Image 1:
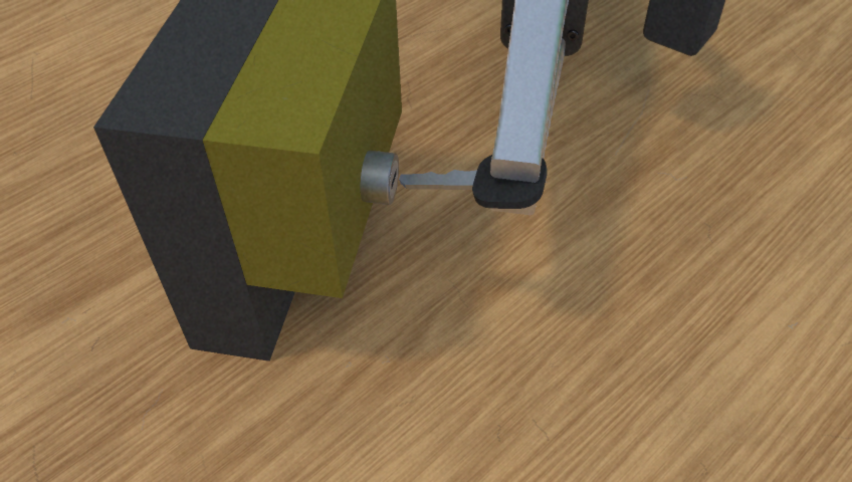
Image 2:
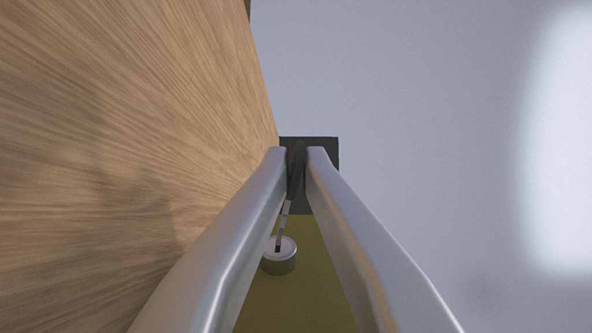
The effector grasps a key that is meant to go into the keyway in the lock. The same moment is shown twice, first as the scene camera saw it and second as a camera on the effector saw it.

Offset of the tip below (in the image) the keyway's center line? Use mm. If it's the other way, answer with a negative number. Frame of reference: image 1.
-0.4

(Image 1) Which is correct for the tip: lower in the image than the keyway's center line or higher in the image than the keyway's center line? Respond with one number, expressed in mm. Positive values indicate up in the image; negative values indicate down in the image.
+0.4

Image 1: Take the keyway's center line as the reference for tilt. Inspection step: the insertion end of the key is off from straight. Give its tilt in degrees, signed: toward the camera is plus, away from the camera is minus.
-12°

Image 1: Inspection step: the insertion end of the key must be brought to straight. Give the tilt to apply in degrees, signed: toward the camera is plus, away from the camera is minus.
12°

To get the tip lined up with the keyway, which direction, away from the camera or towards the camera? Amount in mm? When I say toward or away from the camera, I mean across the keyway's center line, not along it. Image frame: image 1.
0.4 mm towards
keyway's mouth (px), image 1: (393, 179)
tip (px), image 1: (400, 178)
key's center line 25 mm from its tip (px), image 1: (467, 179)
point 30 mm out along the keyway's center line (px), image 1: (476, 189)
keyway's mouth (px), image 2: (277, 246)
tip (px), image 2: (277, 243)
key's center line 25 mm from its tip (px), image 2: (288, 200)
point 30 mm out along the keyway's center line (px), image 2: (276, 195)
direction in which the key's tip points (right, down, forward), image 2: [-0.22, 0.91, 0.36]
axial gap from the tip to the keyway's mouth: 2.4 mm
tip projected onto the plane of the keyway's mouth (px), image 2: (277, 247)
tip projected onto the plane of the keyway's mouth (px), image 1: (394, 178)

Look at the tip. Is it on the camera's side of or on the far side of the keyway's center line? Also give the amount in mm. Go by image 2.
0.6 mm to the camera's side

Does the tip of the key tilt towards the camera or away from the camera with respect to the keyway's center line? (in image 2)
towards
